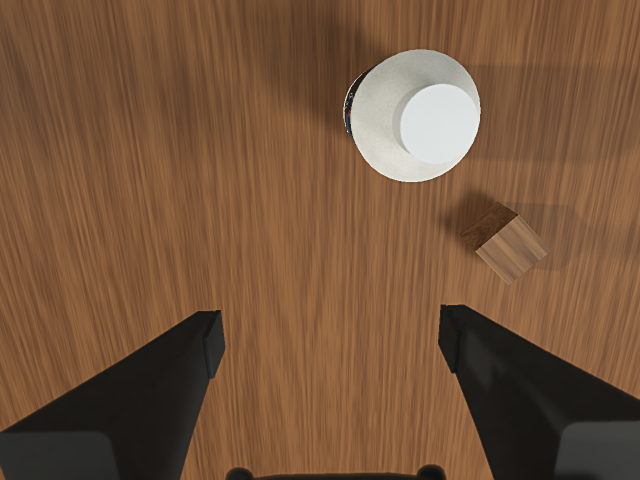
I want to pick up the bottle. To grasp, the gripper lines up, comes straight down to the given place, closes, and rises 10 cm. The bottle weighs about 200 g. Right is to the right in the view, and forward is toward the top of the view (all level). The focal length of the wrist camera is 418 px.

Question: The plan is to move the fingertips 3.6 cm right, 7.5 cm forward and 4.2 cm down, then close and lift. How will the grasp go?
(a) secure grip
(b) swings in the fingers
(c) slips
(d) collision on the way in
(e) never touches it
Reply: a

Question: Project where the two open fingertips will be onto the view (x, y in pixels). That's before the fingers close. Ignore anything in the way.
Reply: (321, 115) and (519, 109)

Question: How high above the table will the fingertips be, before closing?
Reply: 11.3 cm

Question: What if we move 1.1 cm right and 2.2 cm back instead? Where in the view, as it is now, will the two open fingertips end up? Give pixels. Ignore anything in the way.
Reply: (256, 379) and (462, 374)

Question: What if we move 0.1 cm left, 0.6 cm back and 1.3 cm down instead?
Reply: (230, 326) and (427, 321)

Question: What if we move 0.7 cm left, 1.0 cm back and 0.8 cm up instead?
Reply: (200, 365) and (421, 360)

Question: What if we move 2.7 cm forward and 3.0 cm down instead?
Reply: (234, 236) and (426, 230)

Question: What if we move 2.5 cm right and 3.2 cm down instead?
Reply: (295, 291) and (476, 287)

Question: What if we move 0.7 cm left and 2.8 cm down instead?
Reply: (222, 294) and (406, 290)

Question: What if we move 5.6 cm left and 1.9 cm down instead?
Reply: (100, 304) and (291, 299)

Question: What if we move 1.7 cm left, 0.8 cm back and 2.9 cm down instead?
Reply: (202, 311) and (382, 306)
